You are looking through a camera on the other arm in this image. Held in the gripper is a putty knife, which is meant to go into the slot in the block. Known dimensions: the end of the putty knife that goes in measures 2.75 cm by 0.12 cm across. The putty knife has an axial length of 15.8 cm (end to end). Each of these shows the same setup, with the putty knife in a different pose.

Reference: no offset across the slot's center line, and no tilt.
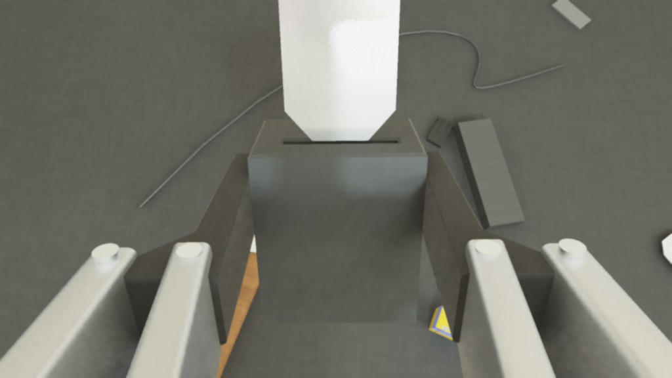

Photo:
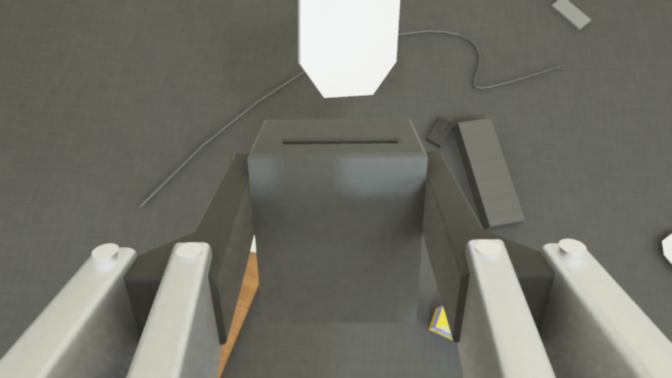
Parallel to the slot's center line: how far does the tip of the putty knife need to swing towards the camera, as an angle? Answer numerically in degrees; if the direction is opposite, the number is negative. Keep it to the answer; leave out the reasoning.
-6.2
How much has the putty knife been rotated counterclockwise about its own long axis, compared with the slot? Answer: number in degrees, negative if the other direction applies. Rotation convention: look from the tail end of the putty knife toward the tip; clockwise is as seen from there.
31.8
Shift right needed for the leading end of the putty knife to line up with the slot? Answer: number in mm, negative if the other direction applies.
-2.2
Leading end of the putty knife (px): (348, 95)
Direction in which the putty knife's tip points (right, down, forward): [-0.02, 0.95, 0.32]

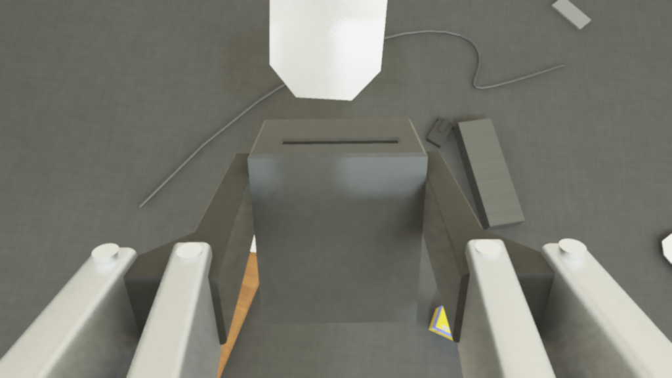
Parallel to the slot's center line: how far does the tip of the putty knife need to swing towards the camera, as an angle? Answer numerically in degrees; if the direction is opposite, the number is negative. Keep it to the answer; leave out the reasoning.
1.7
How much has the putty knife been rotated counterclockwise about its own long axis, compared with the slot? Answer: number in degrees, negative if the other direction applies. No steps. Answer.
-0.1
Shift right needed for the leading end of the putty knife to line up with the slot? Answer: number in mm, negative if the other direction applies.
4.0
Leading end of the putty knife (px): (323, 98)
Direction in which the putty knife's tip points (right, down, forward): [-0.06, 0.89, 0.44]

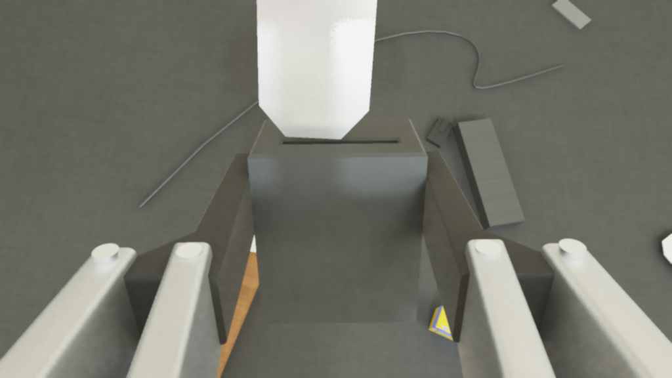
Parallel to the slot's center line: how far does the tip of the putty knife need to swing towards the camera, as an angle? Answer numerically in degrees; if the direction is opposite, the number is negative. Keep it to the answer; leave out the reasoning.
-0.1
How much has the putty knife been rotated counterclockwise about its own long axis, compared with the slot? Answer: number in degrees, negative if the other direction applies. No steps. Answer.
-1.3
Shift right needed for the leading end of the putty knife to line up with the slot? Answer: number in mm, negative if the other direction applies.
6.9
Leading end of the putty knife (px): (313, 137)
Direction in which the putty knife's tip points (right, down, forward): [-0.04, 0.91, 0.42]

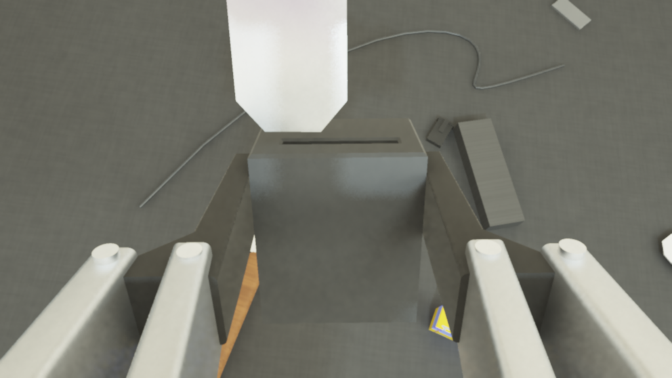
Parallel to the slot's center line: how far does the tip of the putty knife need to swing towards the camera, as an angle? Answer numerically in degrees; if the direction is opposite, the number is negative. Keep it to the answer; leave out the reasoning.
-1.3
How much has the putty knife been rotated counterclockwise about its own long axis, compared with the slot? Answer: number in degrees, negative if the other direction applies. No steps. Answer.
-3.1
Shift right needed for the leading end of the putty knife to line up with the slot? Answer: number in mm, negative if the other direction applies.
12.0
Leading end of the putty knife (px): (293, 131)
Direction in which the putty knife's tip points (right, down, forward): [0.01, 0.92, 0.40]

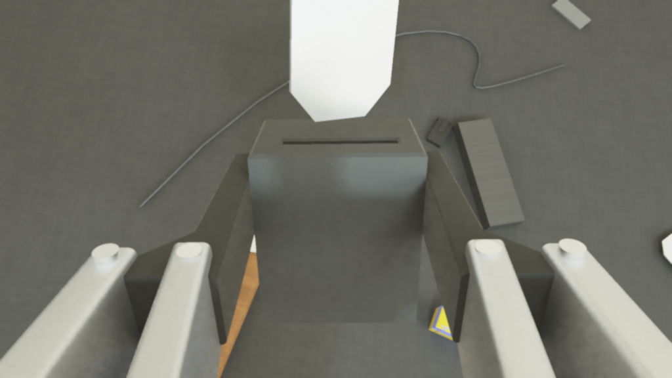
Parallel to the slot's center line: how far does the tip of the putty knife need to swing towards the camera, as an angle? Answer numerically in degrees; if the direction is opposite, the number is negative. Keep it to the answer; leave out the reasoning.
2.2
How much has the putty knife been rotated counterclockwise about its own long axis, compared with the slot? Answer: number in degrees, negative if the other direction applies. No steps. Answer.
26.7
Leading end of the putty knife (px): (340, 118)
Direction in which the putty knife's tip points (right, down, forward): [-0.05, 0.89, 0.45]

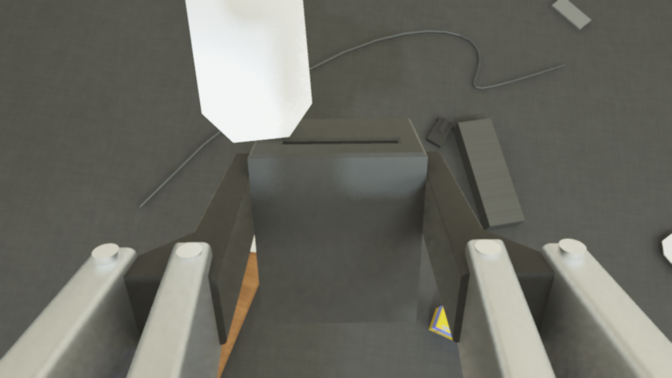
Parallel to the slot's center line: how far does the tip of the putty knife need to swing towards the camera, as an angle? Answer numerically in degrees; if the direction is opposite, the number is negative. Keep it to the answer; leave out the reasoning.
-10.1
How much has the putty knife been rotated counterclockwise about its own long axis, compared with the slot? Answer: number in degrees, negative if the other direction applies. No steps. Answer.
10.3
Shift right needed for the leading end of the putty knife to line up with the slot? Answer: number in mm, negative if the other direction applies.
20.2
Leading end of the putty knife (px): (261, 139)
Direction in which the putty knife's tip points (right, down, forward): [0.08, 0.96, 0.26]
